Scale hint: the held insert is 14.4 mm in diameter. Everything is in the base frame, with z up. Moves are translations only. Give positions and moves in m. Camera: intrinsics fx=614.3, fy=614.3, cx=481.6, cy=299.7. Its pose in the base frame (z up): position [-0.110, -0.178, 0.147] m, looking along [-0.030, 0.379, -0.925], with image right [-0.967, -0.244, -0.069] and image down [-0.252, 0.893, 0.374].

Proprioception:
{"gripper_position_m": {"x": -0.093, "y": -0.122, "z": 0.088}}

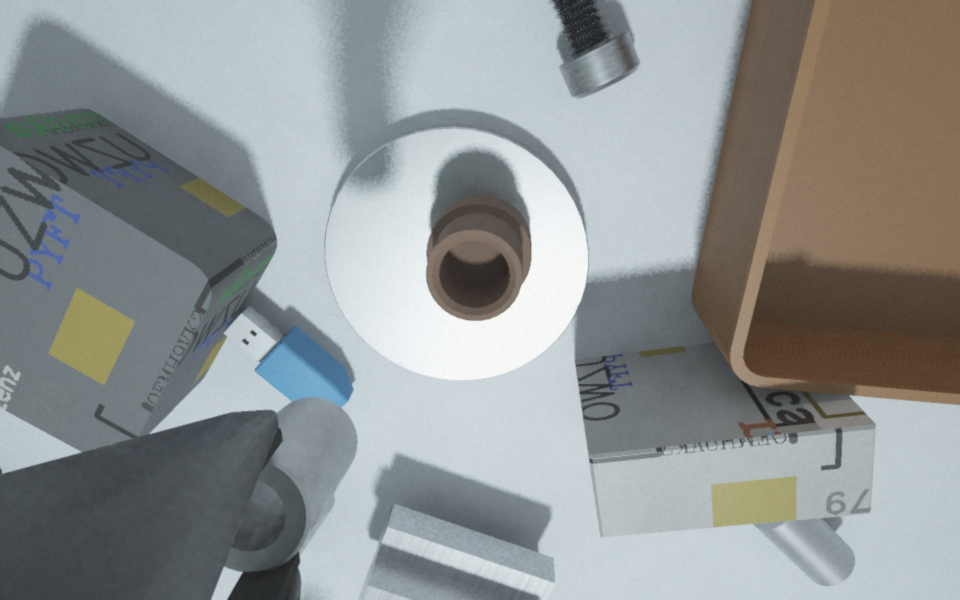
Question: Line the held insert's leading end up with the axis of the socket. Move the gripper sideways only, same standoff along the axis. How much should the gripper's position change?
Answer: {"x": -0.018, "y": -0.020, "z": 0.000}
